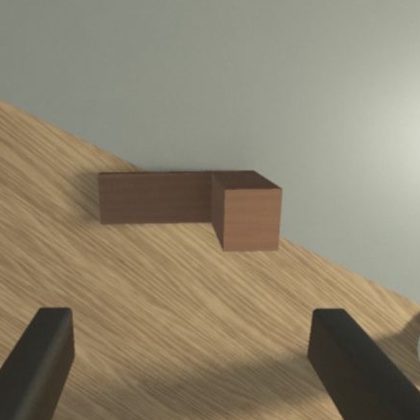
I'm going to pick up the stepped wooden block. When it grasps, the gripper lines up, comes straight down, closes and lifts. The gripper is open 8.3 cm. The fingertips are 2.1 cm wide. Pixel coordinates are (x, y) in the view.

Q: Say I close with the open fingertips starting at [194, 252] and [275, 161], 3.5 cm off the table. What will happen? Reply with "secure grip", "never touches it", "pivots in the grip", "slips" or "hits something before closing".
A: secure grip
